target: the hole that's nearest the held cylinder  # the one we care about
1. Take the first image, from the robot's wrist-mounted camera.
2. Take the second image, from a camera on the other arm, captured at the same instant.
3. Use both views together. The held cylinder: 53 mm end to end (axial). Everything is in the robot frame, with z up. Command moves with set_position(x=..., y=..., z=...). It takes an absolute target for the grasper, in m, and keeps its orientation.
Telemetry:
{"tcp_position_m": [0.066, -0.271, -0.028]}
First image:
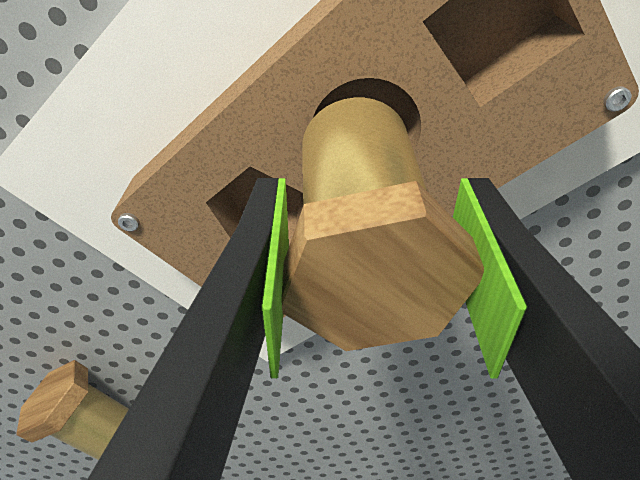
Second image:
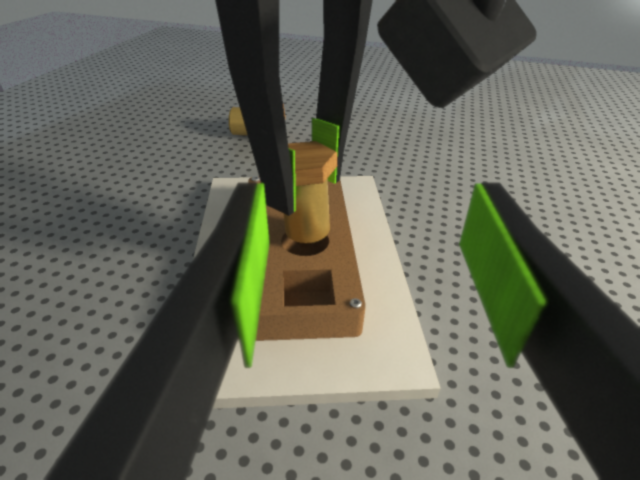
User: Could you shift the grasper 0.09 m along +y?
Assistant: set_position(x=0.066, y=-0.181, z=-0.028)

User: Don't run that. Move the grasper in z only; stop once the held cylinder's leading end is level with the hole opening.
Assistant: set_position(x=0.066, y=-0.271, z=-0.033)
